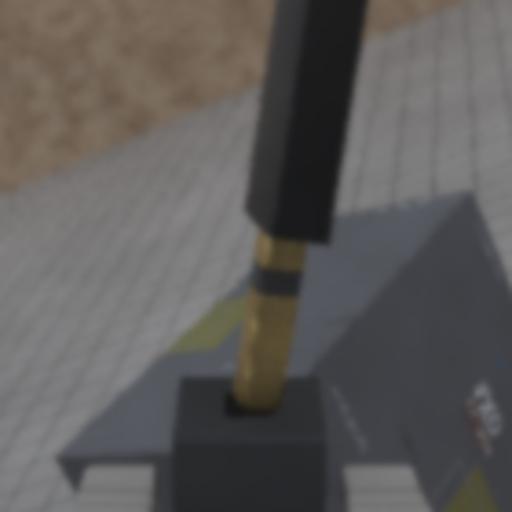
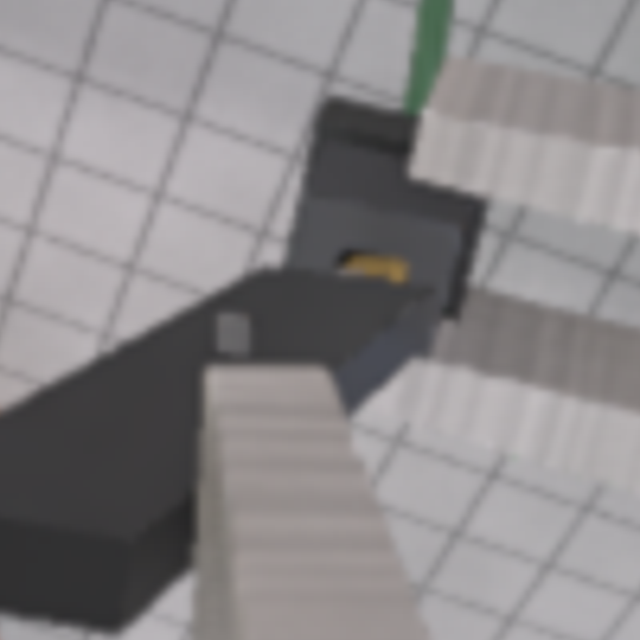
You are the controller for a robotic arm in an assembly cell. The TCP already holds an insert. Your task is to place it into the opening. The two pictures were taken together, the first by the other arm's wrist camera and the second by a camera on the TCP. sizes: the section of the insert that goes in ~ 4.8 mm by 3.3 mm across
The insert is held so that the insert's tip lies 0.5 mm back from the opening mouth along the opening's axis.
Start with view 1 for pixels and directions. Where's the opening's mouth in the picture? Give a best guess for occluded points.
(249, 404)
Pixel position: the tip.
(256, 404)
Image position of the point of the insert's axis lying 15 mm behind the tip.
(286, 212)
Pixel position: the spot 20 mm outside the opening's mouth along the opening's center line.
(249, 151)
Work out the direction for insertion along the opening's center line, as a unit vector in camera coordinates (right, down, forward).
[0.00, 0.94, 0.33]
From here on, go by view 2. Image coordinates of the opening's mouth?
(365, 277)
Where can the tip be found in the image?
(382, 277)
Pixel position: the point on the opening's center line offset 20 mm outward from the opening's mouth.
(328, 366)
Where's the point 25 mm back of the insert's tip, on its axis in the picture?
(309, 330)
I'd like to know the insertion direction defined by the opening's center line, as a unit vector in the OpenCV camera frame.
[0.26, -0.26, 0.93]
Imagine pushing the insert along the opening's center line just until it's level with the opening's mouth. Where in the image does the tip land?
(382, 275)
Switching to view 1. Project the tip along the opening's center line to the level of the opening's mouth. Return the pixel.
(256, 410)
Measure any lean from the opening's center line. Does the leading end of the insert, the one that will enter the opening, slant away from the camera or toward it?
toward
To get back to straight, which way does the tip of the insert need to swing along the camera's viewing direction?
Away from the camera
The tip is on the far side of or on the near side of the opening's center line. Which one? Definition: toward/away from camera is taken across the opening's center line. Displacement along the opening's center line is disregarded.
Near side
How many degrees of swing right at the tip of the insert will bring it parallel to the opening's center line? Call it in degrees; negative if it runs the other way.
9
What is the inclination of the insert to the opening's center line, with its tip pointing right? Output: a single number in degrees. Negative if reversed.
-9
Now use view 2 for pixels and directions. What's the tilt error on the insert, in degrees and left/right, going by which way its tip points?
8° right
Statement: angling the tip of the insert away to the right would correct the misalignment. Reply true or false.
false
